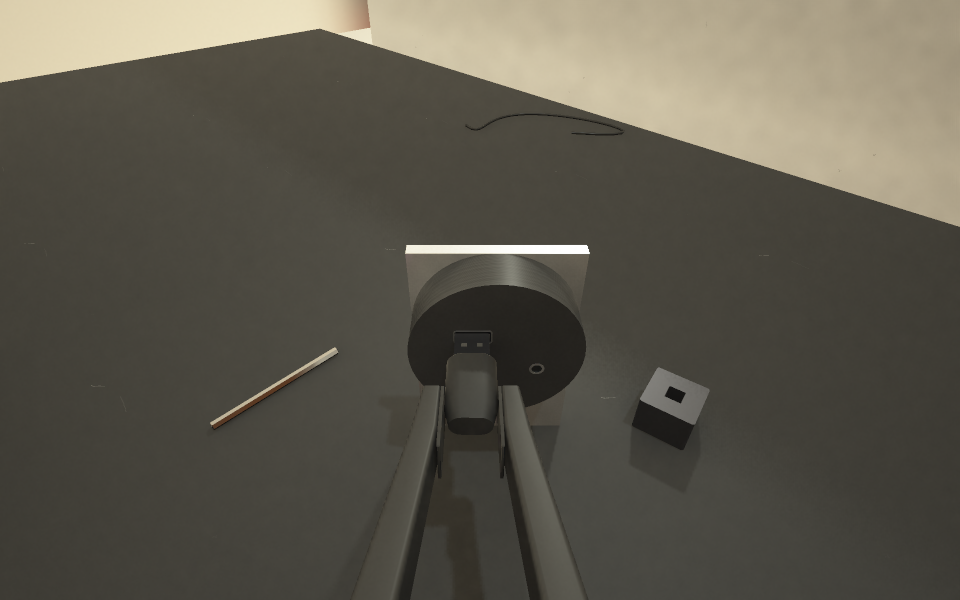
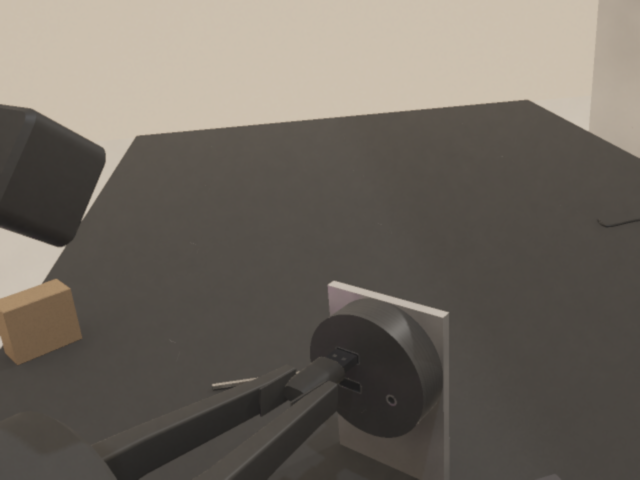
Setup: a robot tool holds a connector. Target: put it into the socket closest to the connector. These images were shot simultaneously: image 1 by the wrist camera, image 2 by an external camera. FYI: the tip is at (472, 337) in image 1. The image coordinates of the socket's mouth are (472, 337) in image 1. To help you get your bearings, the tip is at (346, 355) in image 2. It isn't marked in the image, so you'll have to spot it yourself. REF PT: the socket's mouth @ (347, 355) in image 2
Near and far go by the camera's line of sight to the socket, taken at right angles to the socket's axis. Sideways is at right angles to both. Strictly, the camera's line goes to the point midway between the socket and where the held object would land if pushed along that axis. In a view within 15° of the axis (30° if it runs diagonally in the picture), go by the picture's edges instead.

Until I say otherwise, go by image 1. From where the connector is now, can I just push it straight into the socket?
Yes. It's lined up and straight, so push it straight in.
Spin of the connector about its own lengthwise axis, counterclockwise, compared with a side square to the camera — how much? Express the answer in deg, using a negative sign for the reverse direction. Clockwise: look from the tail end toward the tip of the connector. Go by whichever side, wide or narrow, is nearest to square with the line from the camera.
0.8
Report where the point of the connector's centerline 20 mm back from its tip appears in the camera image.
(471, 381)
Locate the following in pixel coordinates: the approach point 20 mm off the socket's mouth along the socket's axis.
(472, 380)
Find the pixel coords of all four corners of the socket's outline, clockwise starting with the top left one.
(454, 331), (491, 331), (490, 342), (454, 342)
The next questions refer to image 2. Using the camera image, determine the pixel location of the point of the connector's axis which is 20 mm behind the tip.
(320, 376)
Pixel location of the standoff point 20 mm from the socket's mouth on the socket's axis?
(321, 376)
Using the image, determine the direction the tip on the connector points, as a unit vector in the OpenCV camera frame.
[0.62, -0.34, 0.71]
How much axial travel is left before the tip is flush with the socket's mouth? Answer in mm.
0.2 mm
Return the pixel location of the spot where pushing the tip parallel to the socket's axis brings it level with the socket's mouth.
(347, 355)
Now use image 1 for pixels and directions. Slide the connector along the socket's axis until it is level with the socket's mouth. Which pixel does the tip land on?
(472, 337)
